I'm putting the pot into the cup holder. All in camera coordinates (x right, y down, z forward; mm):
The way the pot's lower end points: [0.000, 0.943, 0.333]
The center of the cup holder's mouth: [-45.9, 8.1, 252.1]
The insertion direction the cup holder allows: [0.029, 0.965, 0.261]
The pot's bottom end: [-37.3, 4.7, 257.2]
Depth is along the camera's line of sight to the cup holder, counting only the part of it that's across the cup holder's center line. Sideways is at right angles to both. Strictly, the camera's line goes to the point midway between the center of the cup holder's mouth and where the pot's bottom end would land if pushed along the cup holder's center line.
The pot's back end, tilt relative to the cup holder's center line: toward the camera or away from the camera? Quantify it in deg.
toward, 4°
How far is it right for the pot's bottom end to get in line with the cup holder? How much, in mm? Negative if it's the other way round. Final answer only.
-9.5
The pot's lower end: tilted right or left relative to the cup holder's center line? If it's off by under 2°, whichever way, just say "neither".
neither
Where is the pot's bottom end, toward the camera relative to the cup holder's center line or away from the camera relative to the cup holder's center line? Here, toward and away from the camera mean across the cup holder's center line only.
away
